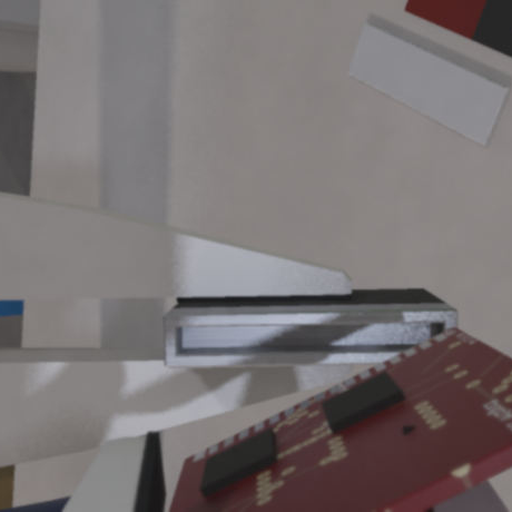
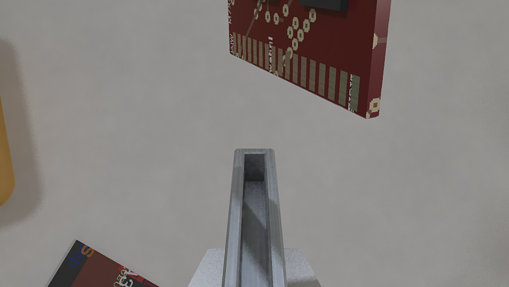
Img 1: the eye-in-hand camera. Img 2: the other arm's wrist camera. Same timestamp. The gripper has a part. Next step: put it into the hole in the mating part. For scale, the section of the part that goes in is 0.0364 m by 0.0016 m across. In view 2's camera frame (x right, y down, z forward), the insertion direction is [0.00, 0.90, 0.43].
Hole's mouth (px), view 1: (310, 338)
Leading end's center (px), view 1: (323, 398)
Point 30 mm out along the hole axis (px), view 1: (315, 380)
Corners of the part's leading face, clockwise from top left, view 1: (184, 458), (454, 326), (460, 338), (190, 470)
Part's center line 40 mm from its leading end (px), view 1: (361, 505)
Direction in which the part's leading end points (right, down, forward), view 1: [-0.02, 0.01, 1.00]
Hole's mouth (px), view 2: (254, 209)
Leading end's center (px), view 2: (284, 77)
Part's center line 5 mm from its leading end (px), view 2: (285, 40)
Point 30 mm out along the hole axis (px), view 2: (254, 7)
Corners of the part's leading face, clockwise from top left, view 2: (229, 54), (238, 53), (378, 117), (365, 120)
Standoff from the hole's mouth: 2.07 cm
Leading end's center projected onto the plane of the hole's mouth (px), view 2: (280, 205)
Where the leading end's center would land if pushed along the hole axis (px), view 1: (318, 366)
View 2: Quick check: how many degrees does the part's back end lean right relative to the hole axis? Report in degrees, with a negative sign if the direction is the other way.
-1
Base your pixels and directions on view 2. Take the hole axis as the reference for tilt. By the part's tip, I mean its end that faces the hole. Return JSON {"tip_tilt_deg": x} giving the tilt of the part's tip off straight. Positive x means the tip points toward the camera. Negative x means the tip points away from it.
{"tip_tilt_deg": 2}
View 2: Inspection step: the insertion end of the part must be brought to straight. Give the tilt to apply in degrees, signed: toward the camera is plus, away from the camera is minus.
-2°
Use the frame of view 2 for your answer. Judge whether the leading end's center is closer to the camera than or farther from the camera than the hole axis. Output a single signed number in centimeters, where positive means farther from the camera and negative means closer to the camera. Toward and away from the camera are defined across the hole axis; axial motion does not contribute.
0.12
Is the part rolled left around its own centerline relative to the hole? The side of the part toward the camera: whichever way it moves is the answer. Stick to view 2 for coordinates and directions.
No
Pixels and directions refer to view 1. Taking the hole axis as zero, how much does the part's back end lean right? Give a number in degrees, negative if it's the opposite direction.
2
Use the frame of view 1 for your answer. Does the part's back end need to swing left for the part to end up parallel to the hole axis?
Yes
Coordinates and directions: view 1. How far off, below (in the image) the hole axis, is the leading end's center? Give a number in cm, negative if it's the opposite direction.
0.41
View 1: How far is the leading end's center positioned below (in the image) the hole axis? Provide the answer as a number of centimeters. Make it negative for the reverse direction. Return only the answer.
0.41
